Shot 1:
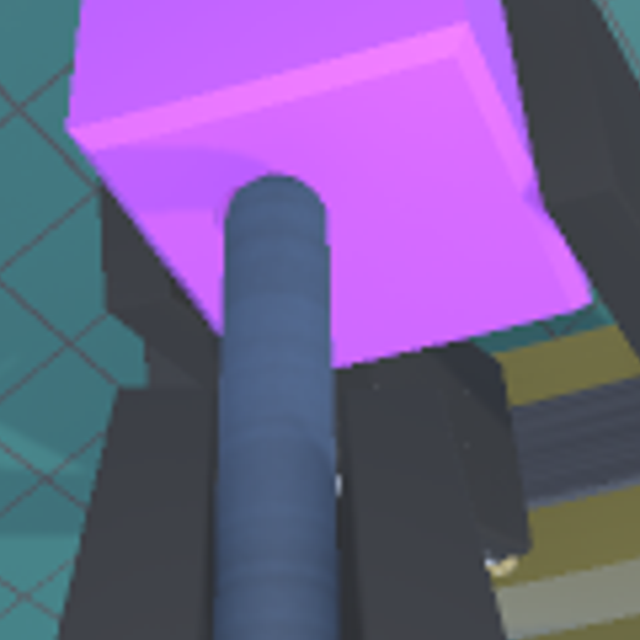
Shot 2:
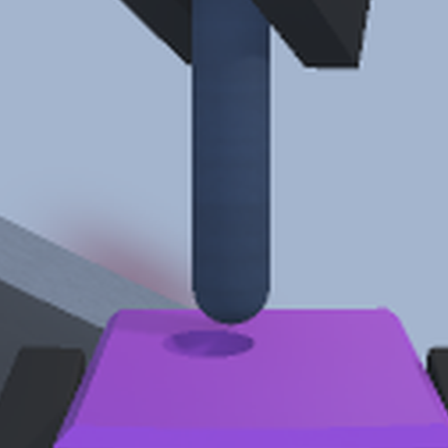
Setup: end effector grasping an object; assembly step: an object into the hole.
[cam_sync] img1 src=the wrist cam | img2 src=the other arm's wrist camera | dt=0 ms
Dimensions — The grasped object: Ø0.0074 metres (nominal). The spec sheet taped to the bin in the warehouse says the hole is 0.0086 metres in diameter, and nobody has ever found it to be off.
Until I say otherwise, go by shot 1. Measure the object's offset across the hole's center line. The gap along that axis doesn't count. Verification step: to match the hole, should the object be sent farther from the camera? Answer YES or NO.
YES
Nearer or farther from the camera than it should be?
nearer
